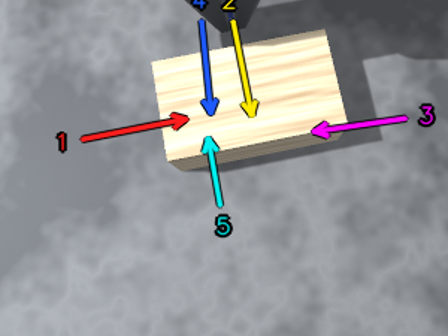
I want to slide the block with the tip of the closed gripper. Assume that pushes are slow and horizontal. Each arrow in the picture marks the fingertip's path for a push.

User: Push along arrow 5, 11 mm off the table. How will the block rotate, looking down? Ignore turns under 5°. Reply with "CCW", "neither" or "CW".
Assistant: CW
